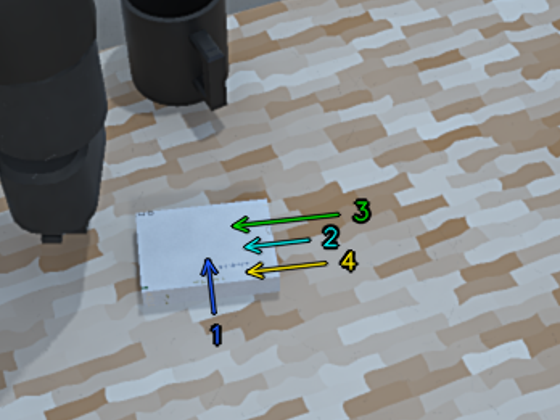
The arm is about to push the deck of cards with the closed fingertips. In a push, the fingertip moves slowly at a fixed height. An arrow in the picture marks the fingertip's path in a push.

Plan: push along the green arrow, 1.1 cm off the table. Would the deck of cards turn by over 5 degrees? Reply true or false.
true
